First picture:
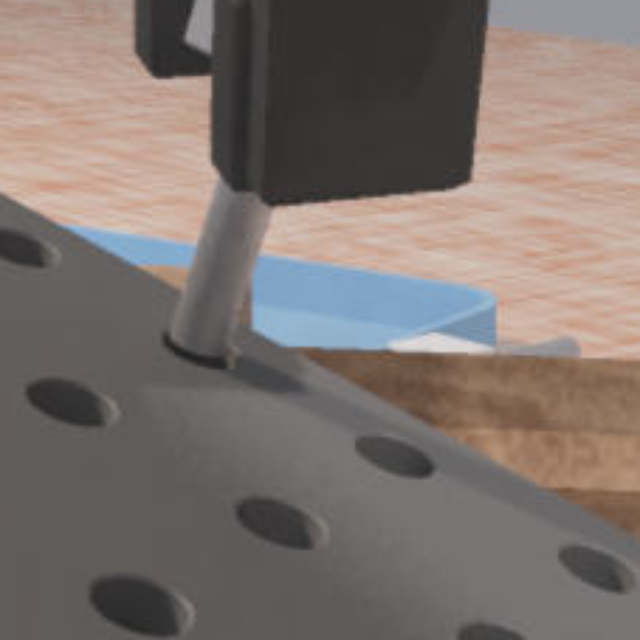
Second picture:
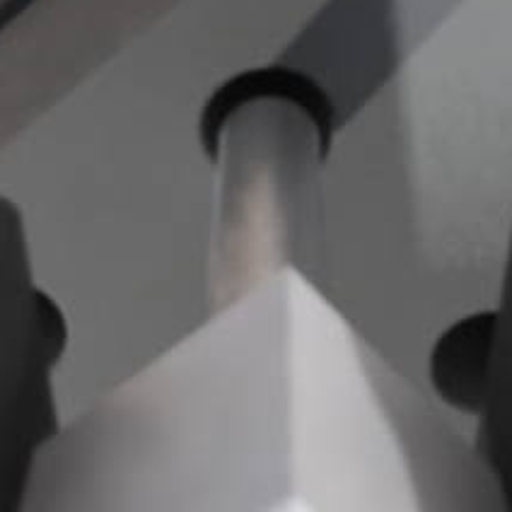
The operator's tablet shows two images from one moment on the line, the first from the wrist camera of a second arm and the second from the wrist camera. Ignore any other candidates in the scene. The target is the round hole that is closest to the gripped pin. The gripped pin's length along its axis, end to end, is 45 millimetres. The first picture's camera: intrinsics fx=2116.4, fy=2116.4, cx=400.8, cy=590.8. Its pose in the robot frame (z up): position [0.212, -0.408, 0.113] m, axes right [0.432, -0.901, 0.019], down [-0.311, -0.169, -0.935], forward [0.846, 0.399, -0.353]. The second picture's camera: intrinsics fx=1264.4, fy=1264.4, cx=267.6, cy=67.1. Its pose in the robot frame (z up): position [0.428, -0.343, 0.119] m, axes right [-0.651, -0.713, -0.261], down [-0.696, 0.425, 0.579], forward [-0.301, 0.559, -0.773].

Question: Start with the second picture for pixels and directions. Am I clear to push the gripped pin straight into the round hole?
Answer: Yes. It's lined up and straight, so push it straight in.
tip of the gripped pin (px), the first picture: (197, 345)
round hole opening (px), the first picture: (202, 348)
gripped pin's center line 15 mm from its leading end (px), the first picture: (238, 217)
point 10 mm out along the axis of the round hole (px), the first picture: (229, 263)
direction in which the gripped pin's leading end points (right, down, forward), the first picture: [-0.32, 0.82, 0.47]
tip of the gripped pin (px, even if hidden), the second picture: (269, 138)
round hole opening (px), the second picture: (269, 129)
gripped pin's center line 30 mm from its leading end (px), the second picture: (267, 451)
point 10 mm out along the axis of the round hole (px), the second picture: (269, 205)
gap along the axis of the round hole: 0 mm
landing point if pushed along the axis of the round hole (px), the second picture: (269, 137)
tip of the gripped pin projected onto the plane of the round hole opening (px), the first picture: (197, 347)
